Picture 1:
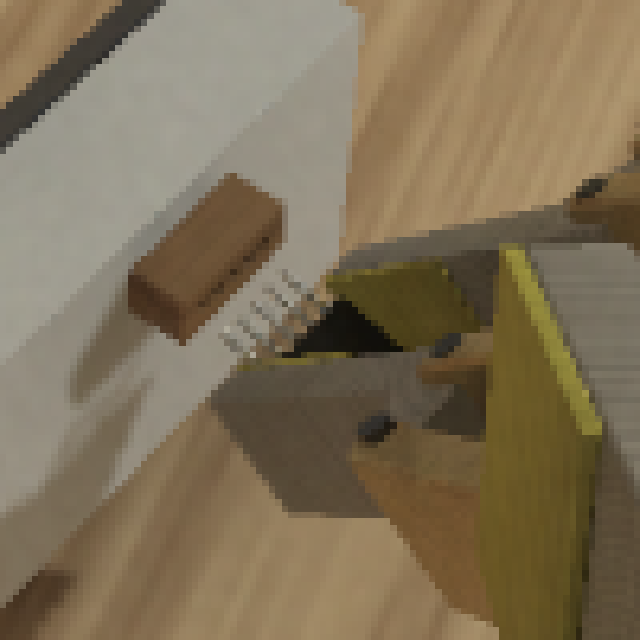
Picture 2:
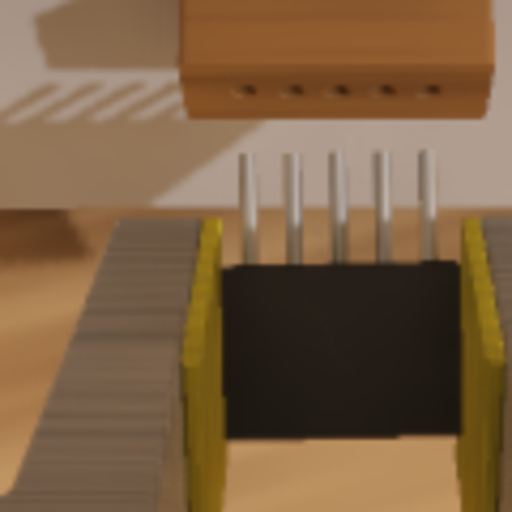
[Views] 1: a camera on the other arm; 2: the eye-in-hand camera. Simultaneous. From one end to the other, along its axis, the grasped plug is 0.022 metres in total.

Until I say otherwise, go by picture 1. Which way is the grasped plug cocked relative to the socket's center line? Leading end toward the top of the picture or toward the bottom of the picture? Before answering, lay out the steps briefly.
Leading end at x=252, y=302
10 mm back along its center line: x=305, y=348
If it were straight, that would be at x=309, y=337
The difference has a component of 11.4 px toward the bottom of the picture
At about 7.09 px/mm, that's 11.4 / 7.09 = 1.6 mm
Its rear end leans asin(1.6 / 10) = 9° that way, so its leading end points toward the top of the picture
Answer: Up
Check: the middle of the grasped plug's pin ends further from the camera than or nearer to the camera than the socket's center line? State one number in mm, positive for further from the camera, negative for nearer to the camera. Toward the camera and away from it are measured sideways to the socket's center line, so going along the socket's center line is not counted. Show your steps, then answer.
Picture 1: leading end at x=252, y=302, socket at x=234, y=274
Picture 2: leading end at x=337, y=152, socket at x=336, y=92
Let g be the gap along the axis, d the offset away from picture 1's camera, and s the offset downward in picture 1
s ≈ 2.0 mm
In picture 1 it looks 4.3 mm out along the axis: 0.93 g + 0.36 d = 4.3
In picture 2 it looks 0.1 mm across the axis (right is positive): 0.53 d - 0.85 s = 0.1
Solving: g = 3.3 mm, d = 3.4 mm
Answer: 3.4
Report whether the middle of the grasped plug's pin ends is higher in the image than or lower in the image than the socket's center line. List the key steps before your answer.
Leading end at x=252, y=302, socket at x=234, y=274
Gap along the axis ≈ 3.4 mm
Pushed straight in, it lands at x=233, y=290
Its miss has a component of 13.9 px toward the bottom of the picture
Scale that way ≈ 7.05 px/mm
Offset = 13.9 / 7.05 = 2.0 mm
Answer: Lower
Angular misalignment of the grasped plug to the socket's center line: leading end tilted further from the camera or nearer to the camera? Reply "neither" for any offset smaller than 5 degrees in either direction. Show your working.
If it were straight, the grasped plug would be seen about 70° from end-on
It's seen about 87° from end-on
Its rear end leans 87 - 70 = 17° further from the camera, so its leading end points nearer to the camera
Answer: Nearer
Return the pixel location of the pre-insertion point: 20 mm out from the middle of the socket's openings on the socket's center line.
x=348, y=345
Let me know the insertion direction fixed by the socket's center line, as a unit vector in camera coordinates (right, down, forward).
[-0.77, -0.51, 0.38]
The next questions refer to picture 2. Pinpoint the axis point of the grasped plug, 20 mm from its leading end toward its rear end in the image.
x=343, y=409
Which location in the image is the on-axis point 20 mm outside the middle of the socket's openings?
x=337, y=339
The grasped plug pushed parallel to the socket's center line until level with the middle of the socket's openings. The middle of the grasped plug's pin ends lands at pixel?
x=337, y=113
